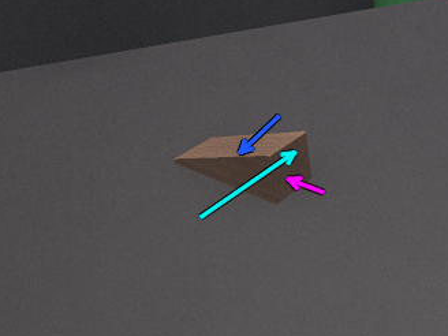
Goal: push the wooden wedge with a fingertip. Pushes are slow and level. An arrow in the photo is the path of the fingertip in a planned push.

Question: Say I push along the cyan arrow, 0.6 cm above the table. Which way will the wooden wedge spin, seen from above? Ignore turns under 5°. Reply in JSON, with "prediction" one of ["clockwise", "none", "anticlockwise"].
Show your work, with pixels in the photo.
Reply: The push goes from (201, 216) to (294, 152).
In the photo, it goes mostly right.
The center of mass is at (253, 160). Projected to the push's height, it's at (254, 166).
The push's line passes below the center of mass.
Pushing right, below the center of mass, turns it counterclockwise.
Answer: {"prediction": "anticlockwise"}
